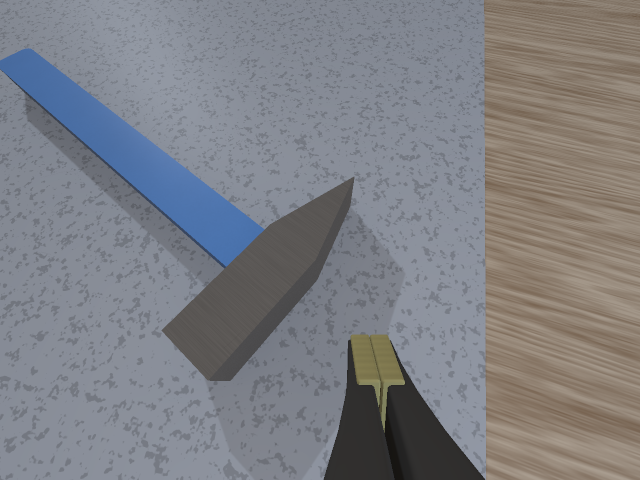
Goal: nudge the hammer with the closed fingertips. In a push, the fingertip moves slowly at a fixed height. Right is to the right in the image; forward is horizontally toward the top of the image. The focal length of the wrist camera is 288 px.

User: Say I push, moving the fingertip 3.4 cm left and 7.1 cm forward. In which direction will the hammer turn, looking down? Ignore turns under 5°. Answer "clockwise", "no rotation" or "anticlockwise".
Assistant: anticlockwise

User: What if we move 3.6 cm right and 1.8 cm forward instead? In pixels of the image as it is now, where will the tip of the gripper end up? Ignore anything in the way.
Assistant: (461, 307)

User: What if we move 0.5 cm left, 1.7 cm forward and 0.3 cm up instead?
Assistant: (351, 309)
